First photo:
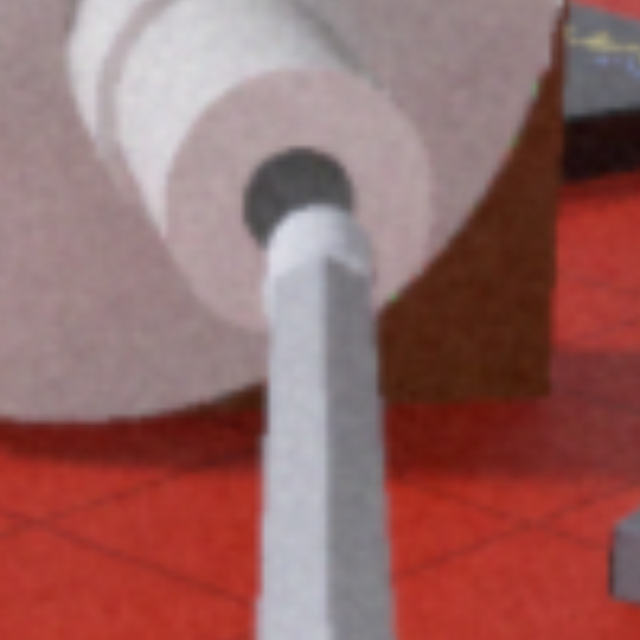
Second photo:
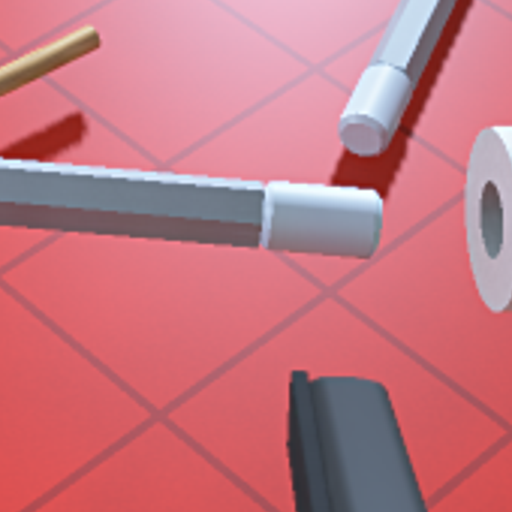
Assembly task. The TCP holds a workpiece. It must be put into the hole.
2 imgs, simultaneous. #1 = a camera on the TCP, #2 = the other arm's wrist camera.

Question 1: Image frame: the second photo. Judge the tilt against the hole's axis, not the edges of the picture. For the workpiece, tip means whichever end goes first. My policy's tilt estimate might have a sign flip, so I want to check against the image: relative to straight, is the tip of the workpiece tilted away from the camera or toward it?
The tip is tilted toward the camera.
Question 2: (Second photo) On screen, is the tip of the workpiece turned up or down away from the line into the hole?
down
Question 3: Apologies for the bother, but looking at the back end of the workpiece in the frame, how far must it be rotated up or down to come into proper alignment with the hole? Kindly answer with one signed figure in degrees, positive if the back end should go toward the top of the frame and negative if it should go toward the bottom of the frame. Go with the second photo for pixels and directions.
-8°
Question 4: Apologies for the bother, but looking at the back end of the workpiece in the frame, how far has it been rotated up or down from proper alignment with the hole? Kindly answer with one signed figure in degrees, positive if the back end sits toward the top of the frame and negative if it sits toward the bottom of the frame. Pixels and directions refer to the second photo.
+8°
